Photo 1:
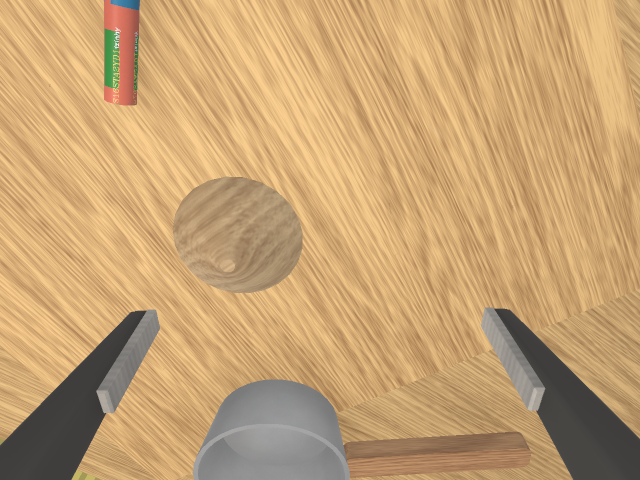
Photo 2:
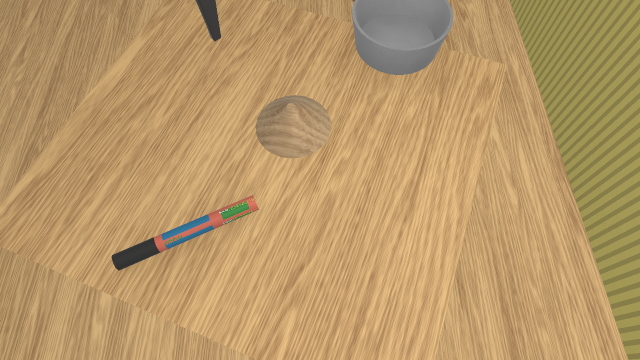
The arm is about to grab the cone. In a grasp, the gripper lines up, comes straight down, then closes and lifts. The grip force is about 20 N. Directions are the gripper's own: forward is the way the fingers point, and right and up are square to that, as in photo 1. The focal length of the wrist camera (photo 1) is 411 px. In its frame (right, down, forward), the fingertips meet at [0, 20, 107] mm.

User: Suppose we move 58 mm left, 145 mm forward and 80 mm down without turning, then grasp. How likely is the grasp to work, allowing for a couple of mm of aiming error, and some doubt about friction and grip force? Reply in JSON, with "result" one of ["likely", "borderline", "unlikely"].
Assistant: {"result": "unlikely"}
